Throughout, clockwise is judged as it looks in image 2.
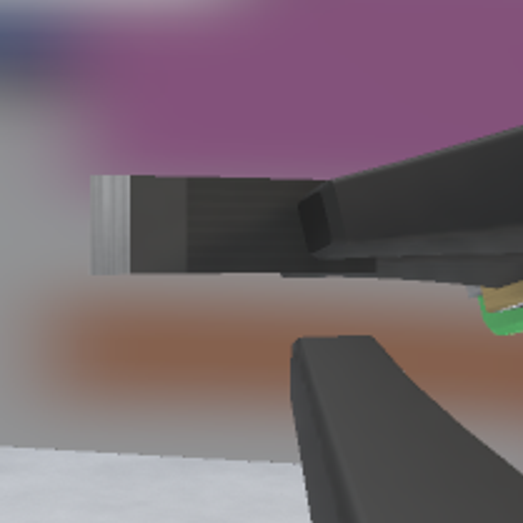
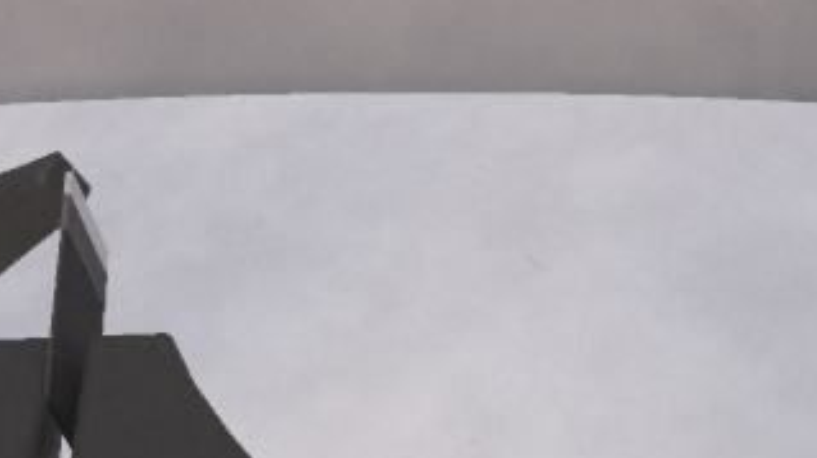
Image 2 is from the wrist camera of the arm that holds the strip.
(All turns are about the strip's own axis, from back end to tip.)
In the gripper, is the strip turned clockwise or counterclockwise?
counterclockwise
